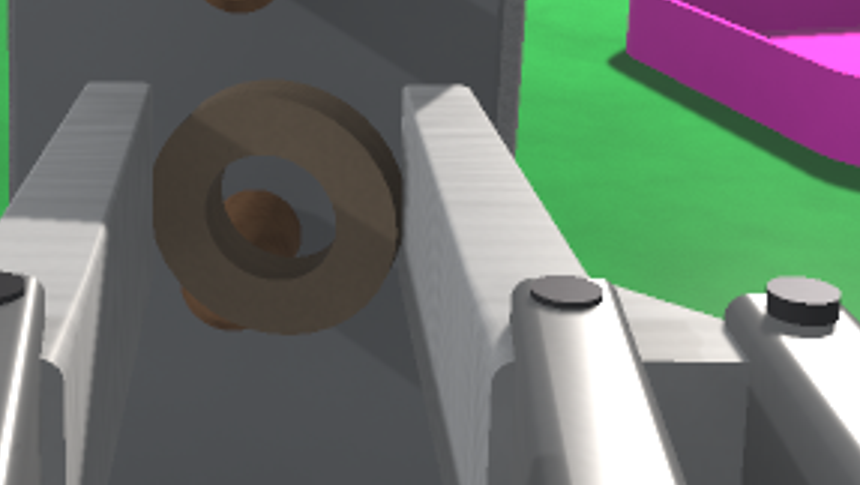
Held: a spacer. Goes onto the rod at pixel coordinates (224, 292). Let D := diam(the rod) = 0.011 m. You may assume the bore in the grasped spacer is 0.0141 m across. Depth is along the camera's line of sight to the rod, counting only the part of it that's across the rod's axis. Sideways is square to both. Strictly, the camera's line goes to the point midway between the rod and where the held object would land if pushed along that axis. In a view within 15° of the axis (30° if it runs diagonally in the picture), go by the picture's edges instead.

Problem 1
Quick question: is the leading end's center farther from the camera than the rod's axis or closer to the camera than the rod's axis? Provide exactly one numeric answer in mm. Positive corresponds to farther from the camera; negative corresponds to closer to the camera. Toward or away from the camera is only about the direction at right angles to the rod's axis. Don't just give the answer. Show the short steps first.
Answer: Leading end at (284, 196), rod at (224, 292)
Gap along the axis ≈ 1.8 mm
Pushed straight on, it lands at (287, 191)
Its miss has a component of 119.2 px closer to the camera
Scale that way ≈ 8.45 px/mm
Offset = 119.2 / 8.45 = 14.1 mm
Answer: -14.1
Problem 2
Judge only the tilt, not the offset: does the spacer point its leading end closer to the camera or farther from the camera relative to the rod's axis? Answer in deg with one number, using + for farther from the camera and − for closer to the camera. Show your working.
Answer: If it were straight, the spacer would be seen about 23° from end-on
It's seen about 29° from end-on
Its back end leans 29 - 23 = 6° farther from the camera, so its leading end points closer to the camera
Answer: -6
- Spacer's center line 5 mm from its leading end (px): (271, 216)
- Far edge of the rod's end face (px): (210, 317)
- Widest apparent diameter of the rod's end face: 63 px
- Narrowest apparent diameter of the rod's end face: 57 px
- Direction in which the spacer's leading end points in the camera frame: [0.26, -0.28, 0.92]
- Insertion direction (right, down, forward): [0.16, -0.21, 0.96]
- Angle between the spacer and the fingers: 17°
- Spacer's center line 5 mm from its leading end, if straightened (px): (275, 213)
